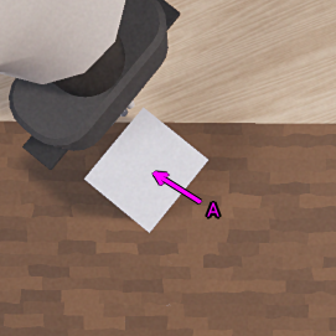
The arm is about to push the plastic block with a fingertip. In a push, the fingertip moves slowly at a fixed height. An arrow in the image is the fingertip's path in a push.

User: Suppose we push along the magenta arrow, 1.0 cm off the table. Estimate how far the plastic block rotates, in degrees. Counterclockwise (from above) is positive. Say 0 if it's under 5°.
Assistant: 0
